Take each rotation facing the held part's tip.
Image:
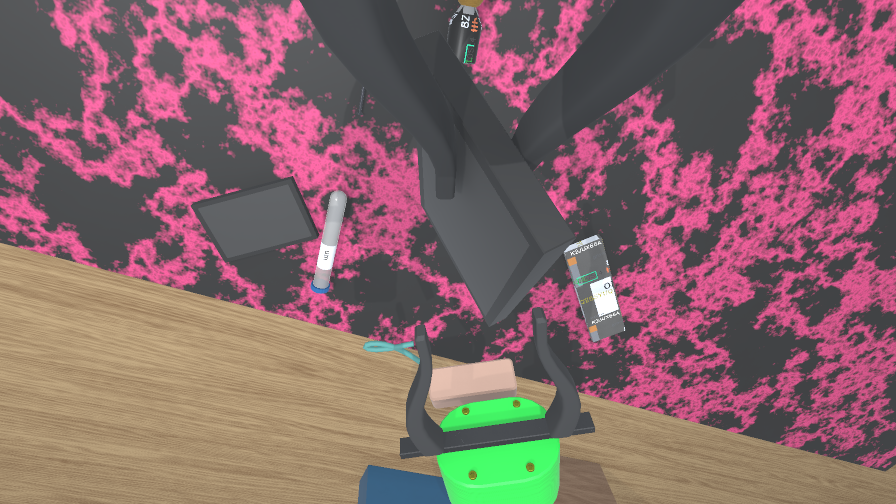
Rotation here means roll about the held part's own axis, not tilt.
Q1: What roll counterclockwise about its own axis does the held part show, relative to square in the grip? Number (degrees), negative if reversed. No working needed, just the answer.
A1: -28

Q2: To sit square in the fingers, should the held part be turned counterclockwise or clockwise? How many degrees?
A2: Counterclockwise, 28°
